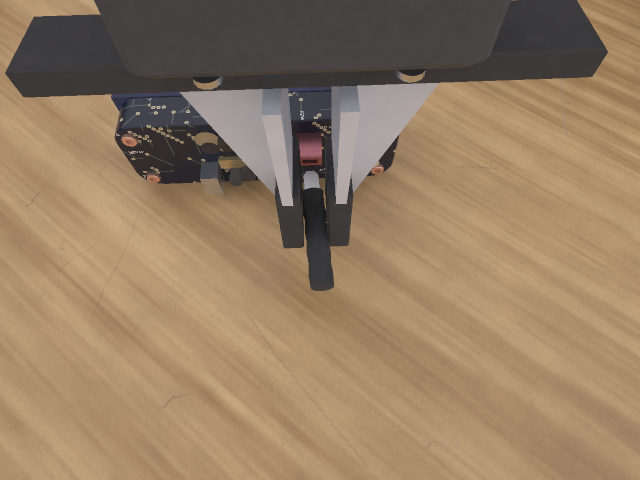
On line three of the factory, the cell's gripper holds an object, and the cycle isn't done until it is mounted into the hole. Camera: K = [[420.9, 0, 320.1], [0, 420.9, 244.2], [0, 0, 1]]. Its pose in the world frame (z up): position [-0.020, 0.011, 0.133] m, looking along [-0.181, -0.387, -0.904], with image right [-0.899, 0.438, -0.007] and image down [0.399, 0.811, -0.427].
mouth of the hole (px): (309, 161)
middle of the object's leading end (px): (310, 171)
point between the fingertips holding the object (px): (315, 218)
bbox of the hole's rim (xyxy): [302, 159, 317, 163]
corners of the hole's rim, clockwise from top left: (302, 160), (317, 159), (317, 162), (302, 163)
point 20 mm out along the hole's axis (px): (311, 216)
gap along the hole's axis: 2.7 mm
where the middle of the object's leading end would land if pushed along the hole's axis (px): (310, 164)
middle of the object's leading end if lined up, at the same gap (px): (310, 168)
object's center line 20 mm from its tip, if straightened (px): (312, 227)

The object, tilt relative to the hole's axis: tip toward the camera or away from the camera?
away

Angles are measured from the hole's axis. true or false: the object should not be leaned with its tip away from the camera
true

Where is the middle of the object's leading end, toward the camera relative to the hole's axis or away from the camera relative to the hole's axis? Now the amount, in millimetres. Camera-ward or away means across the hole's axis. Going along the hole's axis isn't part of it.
away, 1.7 mm

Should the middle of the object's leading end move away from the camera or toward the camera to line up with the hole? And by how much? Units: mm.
toward, 1.7 mm

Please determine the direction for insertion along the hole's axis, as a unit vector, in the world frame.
[-0.40, -0.92, 0.00]

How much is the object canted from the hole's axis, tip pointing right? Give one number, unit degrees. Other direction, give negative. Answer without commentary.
-3

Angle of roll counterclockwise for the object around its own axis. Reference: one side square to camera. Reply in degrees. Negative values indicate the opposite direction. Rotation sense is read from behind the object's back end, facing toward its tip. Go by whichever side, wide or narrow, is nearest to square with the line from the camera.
-2

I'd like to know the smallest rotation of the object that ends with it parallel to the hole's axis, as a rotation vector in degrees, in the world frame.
[-6, 3, -3]

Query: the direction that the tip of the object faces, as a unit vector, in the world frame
[-0.35, -0.93, -0.11]

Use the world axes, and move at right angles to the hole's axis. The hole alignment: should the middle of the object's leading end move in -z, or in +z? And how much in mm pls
+z, 1.7 mm
